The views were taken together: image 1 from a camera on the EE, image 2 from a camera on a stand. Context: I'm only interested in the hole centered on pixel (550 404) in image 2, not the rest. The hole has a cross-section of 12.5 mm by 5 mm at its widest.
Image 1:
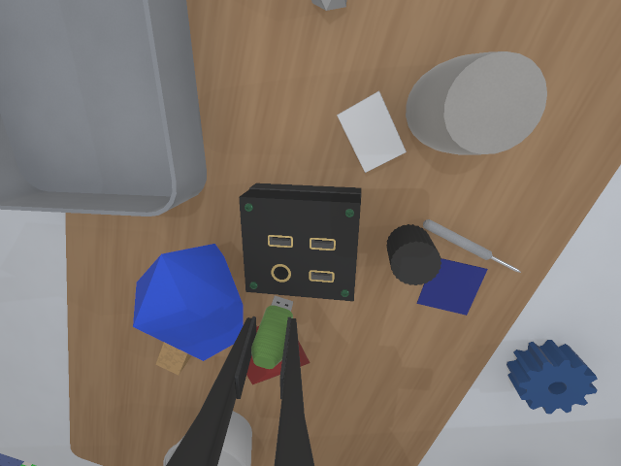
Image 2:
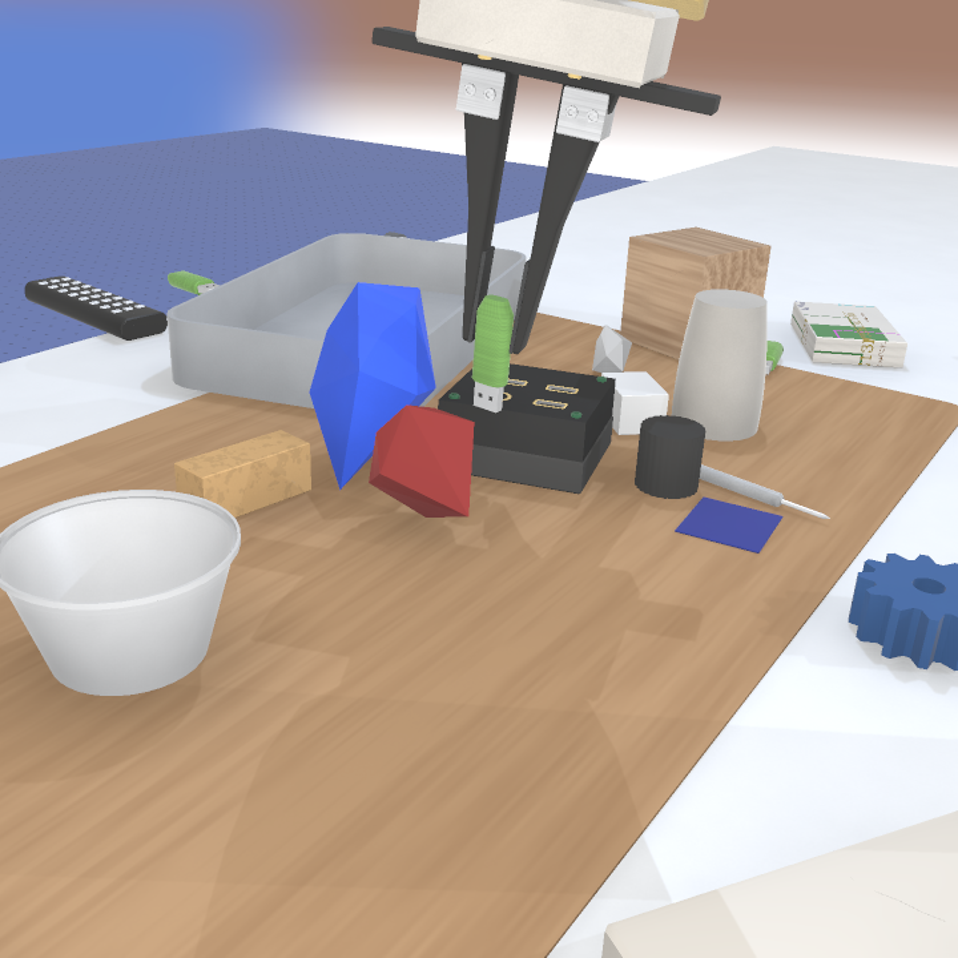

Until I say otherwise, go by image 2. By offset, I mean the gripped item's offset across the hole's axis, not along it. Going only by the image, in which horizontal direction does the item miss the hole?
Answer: Leftward

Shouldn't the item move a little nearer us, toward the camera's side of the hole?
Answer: No

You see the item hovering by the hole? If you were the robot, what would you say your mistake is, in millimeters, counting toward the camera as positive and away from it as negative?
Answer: +12 mm

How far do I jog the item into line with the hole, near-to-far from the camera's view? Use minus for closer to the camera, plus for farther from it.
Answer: +12 mm

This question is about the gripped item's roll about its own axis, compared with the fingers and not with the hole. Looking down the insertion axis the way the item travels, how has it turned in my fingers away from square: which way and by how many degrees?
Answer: Clockwise, 16 degrees

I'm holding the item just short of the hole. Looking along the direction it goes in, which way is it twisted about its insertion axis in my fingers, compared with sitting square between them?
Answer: Clockwise

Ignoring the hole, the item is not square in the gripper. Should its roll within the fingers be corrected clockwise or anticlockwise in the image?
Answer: Anticlockwise

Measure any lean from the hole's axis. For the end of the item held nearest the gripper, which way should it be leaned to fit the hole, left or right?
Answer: left

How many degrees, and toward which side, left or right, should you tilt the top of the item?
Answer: 2 degrees, left

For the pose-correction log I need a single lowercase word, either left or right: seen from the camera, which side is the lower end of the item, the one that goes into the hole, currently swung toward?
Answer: left

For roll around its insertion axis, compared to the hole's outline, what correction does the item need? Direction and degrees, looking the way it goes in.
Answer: Counterclockwise 16°
